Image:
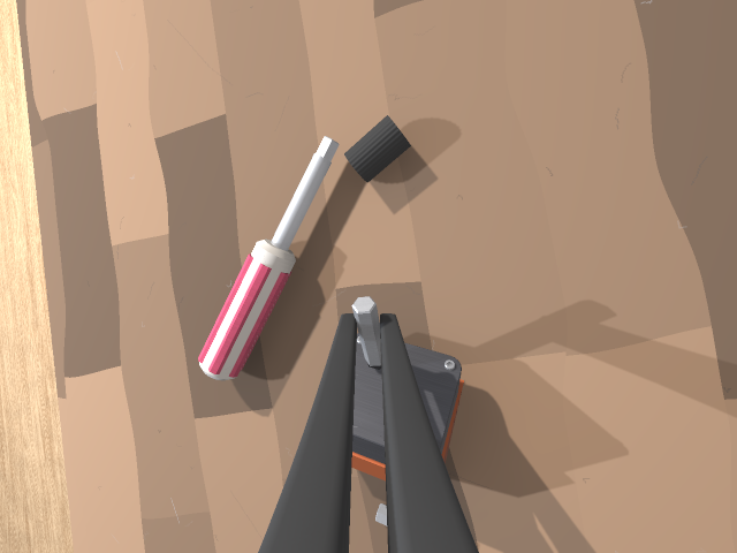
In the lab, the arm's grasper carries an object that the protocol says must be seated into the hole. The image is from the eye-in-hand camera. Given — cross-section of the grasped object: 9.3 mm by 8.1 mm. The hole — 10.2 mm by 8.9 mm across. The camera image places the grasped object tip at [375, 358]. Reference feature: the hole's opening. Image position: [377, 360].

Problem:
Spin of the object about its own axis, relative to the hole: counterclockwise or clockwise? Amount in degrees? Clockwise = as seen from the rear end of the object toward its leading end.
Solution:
counterclockwise, 22°
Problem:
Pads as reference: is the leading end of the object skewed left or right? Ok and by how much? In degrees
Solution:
right, 7°
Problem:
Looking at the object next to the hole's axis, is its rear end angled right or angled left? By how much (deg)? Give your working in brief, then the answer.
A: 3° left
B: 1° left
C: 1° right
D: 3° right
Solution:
Leading end at [375, 358]
30 mm back along its center line: [366, 317]
If it were straight, that would be at [370, 316]
The difference has a component of 3.6 px left
At about 2.56 px/mm, that's 3.6 / 2.56 = 1.4 mm
Its rear end leans asin(1.4 / 30) = 3° that way, so its leading end points right
So: A
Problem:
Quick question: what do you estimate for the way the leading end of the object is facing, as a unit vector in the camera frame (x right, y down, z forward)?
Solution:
[0.13, 0.68, 0.72]
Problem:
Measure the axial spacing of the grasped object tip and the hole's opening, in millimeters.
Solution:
3.8 mm
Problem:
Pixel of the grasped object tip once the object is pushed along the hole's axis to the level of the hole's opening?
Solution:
[376, 363]
